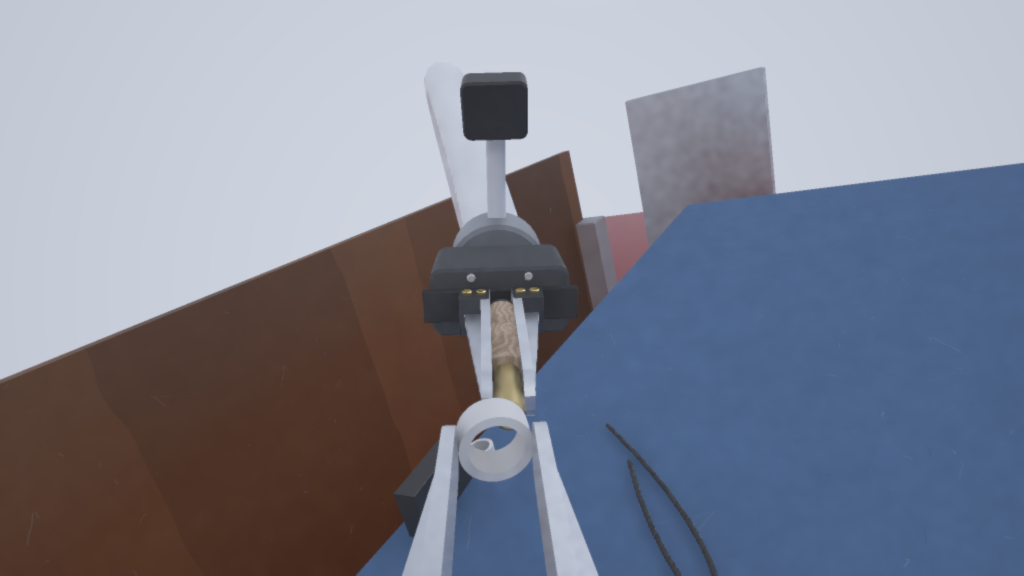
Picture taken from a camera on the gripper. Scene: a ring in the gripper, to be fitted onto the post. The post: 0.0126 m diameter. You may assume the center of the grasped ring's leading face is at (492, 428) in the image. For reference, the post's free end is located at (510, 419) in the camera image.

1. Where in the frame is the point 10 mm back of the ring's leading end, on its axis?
(496, 446)
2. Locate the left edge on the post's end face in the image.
(498, 419)
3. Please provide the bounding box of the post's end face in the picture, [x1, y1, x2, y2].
[498, 409, 521, 428]
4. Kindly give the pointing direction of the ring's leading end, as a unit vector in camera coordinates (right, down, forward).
[-0.17, -0.33, 0.93]
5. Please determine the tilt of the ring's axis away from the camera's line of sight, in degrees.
36°
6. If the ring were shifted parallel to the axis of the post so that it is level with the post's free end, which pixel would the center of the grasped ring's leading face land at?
(491, 416)
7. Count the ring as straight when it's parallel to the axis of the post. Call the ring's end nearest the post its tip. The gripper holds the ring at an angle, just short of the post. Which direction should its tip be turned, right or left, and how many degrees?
Right, 7 degrees
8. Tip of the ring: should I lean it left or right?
Right.
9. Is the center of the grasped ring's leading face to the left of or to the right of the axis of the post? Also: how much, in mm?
left, 6.8 mm
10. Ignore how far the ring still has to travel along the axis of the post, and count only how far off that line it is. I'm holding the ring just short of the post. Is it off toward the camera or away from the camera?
It's off toward the camera.
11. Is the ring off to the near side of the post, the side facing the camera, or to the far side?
near
